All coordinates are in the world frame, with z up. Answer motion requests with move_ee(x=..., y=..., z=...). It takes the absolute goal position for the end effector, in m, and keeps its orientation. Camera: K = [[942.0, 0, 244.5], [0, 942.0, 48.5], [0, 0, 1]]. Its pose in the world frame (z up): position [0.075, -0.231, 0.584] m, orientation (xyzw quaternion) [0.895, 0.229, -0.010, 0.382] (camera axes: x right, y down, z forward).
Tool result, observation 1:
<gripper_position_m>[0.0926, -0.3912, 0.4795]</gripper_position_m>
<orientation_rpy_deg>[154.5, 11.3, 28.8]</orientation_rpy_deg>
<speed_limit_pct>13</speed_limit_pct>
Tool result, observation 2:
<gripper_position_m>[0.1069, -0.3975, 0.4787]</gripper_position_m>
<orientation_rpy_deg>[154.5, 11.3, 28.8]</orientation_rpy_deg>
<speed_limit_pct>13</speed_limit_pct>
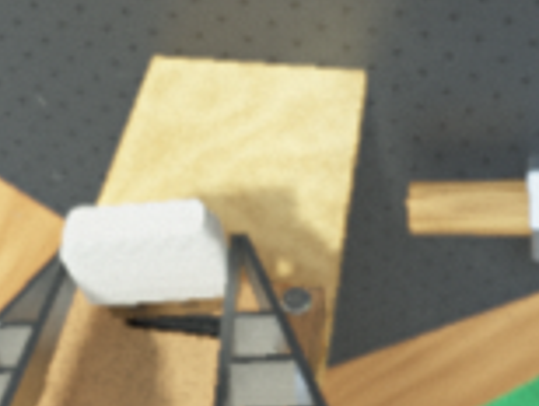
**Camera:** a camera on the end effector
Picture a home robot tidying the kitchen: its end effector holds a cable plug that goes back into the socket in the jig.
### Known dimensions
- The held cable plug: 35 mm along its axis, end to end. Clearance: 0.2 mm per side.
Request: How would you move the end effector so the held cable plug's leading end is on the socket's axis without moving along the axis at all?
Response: move_ee(x=0.1084, y=-0.3966, z=0.4787)
